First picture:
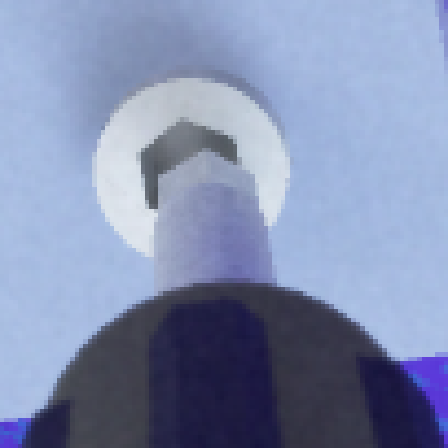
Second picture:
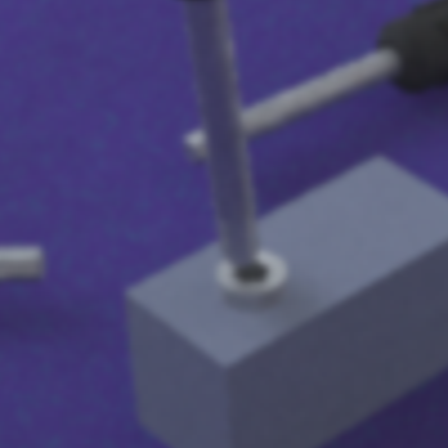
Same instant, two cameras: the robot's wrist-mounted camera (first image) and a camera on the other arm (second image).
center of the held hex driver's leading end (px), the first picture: [206, 201]
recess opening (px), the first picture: [191, 173]
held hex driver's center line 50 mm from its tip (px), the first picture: [227, 430]
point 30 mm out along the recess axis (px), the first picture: [153, 292]
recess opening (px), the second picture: [251, 271]
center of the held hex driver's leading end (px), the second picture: [241, 256]
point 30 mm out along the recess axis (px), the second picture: [243, 119]
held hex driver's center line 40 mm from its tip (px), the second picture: [212, 54]
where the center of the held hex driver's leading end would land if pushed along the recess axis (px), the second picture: [242, 270]
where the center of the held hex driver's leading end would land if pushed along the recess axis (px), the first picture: [209, 190]
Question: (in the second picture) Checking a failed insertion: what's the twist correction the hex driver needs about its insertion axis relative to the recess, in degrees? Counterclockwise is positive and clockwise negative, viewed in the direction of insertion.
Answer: 9°
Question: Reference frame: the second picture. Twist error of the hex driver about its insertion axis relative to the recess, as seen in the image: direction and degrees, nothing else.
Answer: clockwise 9°
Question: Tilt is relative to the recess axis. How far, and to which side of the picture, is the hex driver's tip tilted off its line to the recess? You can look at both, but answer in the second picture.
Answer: 4° to the right
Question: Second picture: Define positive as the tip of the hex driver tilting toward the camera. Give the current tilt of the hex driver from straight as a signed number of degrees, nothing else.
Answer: -2
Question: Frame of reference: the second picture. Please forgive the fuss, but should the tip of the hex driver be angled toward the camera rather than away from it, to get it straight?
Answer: Yes
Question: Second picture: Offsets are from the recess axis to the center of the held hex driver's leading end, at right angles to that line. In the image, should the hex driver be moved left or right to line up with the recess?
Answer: Right
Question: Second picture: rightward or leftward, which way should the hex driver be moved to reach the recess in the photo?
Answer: rightward
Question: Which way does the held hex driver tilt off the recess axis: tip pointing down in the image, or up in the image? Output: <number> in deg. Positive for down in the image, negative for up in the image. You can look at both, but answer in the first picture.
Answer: 0
